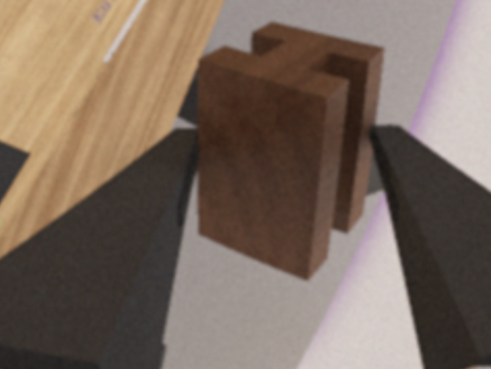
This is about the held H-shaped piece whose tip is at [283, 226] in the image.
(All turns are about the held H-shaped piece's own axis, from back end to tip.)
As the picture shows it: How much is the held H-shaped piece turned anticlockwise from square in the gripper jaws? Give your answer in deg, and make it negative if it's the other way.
-30
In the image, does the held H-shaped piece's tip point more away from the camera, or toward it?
Away
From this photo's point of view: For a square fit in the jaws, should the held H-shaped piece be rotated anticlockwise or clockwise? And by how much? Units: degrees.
Anticlockwise, 30°
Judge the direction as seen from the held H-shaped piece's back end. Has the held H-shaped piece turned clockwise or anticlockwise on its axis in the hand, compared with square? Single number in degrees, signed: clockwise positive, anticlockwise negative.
30
